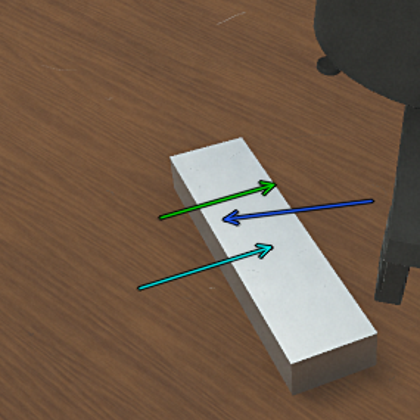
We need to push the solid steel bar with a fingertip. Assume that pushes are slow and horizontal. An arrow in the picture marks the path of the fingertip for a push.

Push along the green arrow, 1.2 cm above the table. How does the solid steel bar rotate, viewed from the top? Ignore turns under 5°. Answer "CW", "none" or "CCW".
CW
